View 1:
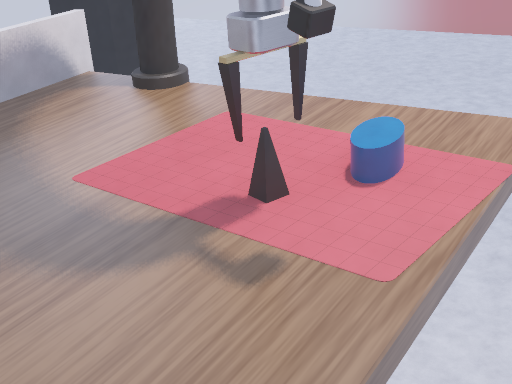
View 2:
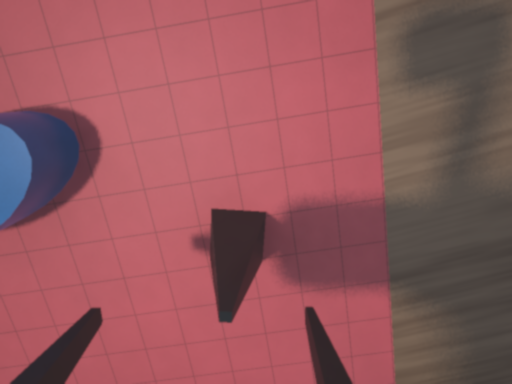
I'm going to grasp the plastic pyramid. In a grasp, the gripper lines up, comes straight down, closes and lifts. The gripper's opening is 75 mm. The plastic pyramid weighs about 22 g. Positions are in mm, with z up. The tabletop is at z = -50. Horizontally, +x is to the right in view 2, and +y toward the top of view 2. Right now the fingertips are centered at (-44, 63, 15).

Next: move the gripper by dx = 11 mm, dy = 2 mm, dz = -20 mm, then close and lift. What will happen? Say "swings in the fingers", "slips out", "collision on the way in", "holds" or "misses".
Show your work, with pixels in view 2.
Open fingertips: (147, 281) and (324, 280)
Their height above the table: 45 mm
Way in: clear.
The fingers overlap it by 25 mm from their tips.
Width at the pads: 13 mm
Once gripped, the pads press on it about 10° from head-on.
Weight: about 22 g
Center of mass: (234, 252), 1 mm horizontally from the middle of where it's gripped
The pads can hold that.
Answer: holds

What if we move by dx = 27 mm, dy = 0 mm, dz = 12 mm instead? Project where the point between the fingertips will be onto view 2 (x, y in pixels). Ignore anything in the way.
(279, 337)

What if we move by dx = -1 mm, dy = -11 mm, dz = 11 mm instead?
(197, 362)

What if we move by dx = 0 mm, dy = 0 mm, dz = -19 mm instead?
(210, 285)

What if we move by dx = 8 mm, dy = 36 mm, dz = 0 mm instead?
(222, 223)
